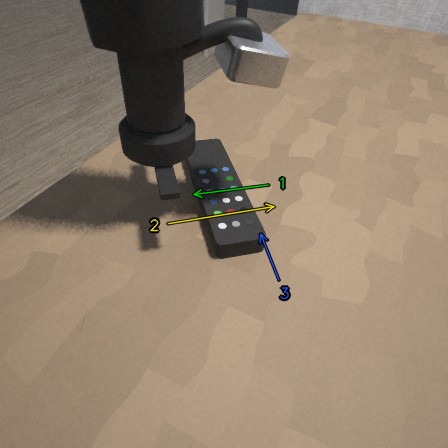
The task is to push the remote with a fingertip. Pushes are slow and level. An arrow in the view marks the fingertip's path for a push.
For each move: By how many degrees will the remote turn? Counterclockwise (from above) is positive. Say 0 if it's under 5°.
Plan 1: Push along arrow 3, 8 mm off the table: 0
